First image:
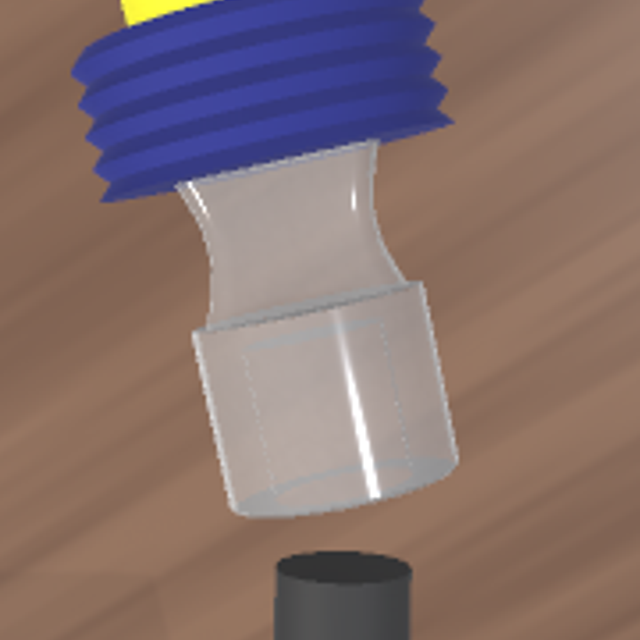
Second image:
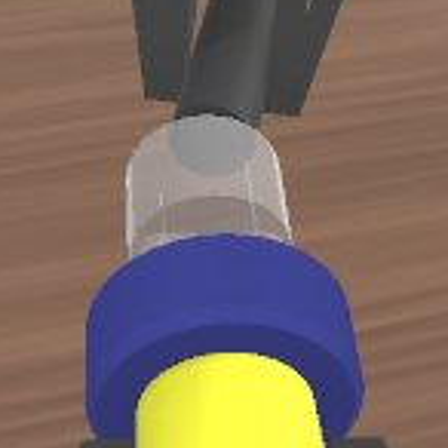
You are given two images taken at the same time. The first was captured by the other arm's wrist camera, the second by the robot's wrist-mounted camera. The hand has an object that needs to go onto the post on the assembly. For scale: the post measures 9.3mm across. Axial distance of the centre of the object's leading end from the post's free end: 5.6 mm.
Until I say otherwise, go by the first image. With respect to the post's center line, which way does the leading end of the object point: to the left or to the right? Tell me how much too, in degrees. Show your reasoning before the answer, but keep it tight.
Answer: Leading end at (344, 486)
30 mm back along its center line: (250, 43)
If it were straight, that would be at (351, 30)
The difference has a component of 100.9 px to the left
At about 15.41 px/mm, that's 100.9 / 15.41 = 6.5 mm
Its rear end leans asin(6.5 / 30) = 13° that way, so its leading end points to the right
Answer: 13 degrees right
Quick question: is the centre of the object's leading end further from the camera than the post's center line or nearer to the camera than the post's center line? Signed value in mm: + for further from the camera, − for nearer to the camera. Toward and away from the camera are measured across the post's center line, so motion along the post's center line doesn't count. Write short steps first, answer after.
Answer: The first image: leading end at (344, 486), post at (343, 566)
The second image: leading end at (202, 174), post at (211, 142)
Let g be the gap along the axis, d the offset away from the first image's camera, and s the offset to the right in the first image
s ≈ 0.0 mm
In the first image it looks 5.4 mm out along the axis: 0.97 g + 0.24 d = 5.4
In the second image it looks 3.4 mm out along the axis: 0.61 g + 0.79 d + 0.05 s = 3.4
Solving: g = 5.6 mm, d = 0.0 mm
Answer: 0.0
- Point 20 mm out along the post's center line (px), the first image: (347, 272)
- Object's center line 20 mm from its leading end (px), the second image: (216, 314)
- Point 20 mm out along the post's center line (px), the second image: (179, 267)
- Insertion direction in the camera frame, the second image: [0.20, -0.65, 0.73]
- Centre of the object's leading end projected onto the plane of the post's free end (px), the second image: (210, 142)
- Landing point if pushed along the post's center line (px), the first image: (343, 566)
